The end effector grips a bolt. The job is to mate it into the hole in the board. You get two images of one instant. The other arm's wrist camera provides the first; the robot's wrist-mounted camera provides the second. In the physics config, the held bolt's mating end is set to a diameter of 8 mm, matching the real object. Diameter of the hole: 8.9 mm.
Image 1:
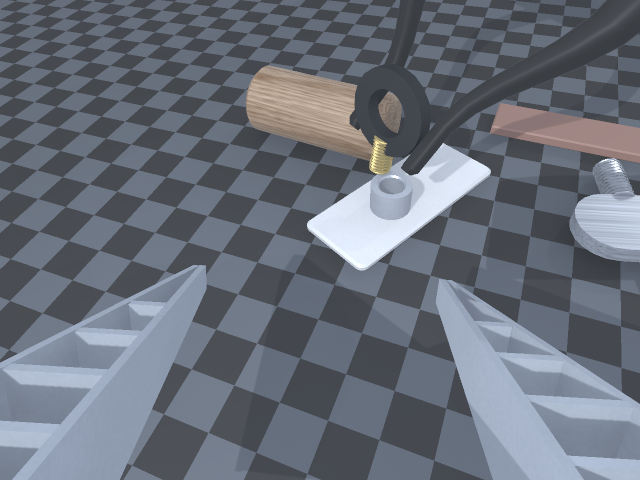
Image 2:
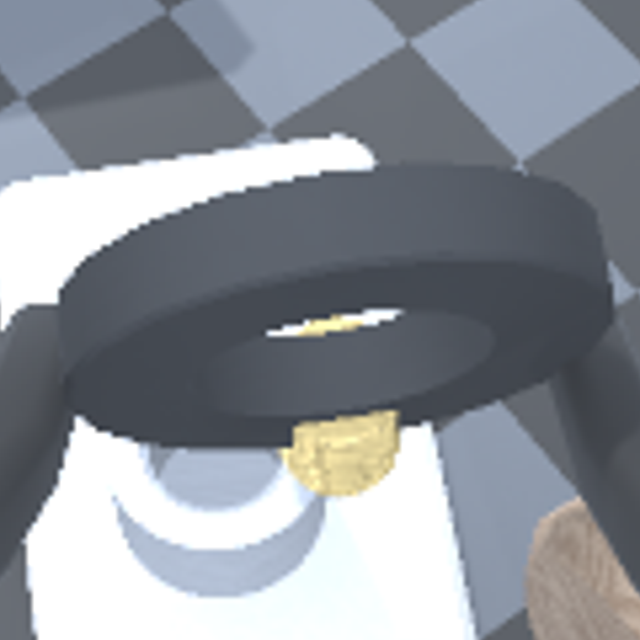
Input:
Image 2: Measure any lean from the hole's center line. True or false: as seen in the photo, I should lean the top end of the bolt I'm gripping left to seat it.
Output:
False

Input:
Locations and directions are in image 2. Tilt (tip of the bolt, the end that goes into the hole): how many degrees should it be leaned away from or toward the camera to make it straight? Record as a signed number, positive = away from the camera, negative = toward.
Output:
-6.9°

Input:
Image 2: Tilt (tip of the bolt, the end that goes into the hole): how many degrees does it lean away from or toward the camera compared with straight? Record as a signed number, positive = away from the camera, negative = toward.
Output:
6.9°

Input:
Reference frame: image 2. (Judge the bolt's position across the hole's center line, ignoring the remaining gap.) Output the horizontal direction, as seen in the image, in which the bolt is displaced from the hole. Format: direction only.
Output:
right

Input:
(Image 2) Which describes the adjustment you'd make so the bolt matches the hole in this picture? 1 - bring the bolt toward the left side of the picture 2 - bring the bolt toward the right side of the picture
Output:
1
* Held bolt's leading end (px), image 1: (379, 168)
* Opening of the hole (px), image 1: (391, 184)
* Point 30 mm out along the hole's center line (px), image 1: (397, 110)
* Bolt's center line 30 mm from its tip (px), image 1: (394, 92)
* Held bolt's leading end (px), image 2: (340, 440)
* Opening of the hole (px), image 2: (215, 441)
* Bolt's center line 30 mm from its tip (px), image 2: (333, 278)
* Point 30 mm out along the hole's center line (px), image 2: (195, 217)
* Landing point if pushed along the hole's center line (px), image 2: (340, 450)
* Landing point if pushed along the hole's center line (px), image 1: (379, 171)
